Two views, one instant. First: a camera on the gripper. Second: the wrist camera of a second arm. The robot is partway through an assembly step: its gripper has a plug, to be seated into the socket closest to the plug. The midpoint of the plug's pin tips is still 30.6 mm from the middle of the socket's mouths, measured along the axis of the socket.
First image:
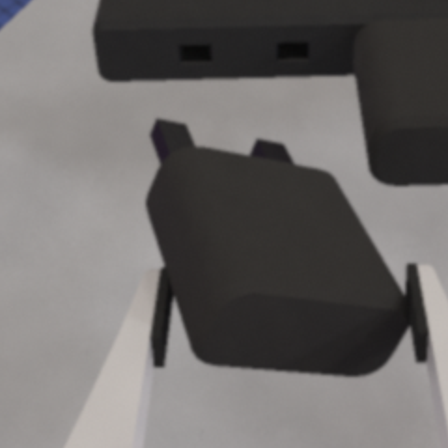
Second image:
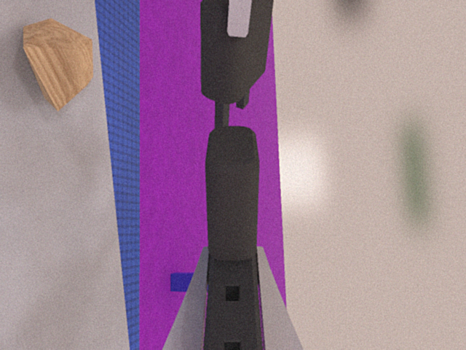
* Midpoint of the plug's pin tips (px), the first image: (217, 138)
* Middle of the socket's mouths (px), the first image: (244, 53)
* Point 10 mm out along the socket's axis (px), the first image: (244, 78)
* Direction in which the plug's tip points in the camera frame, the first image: [-0.31, -0.51, 0.80]
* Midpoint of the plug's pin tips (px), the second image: (232, 117)
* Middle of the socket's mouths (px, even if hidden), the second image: (232, 180)
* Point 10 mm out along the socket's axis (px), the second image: (232, 162)
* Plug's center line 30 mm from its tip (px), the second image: (235, 58)
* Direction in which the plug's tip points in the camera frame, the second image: [-0.05, 0.72, 0.70]
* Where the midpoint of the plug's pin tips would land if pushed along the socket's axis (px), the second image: (232, 175)
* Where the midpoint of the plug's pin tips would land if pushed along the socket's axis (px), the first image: (221, 54)
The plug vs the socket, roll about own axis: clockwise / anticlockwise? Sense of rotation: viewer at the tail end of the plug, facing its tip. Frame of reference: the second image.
Clockwise
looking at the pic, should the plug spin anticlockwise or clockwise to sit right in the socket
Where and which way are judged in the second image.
anticlockwise
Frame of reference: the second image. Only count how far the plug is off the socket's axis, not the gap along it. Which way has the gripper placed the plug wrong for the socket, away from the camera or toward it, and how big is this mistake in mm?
Away from the camera, 5.2 mm.
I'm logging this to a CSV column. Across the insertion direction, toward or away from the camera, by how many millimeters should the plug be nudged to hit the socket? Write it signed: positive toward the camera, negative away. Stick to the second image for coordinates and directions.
5.2
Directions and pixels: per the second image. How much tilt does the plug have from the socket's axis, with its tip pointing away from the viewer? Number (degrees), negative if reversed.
+16
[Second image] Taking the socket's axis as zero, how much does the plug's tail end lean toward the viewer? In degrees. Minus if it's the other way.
+16
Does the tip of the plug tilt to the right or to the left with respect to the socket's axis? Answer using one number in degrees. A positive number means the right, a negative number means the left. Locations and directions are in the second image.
-3
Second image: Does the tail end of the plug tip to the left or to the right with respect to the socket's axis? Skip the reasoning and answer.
Right
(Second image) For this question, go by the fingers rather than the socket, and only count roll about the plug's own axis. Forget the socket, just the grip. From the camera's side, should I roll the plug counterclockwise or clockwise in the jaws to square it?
counterclockwise
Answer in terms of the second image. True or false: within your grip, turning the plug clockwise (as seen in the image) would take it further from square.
True
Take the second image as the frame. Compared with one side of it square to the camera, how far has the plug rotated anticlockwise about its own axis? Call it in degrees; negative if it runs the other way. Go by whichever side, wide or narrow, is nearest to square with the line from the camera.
-24
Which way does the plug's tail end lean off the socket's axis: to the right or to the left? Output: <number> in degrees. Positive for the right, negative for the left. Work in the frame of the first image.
+16
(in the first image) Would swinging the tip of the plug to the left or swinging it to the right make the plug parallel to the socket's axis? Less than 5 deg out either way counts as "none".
Right
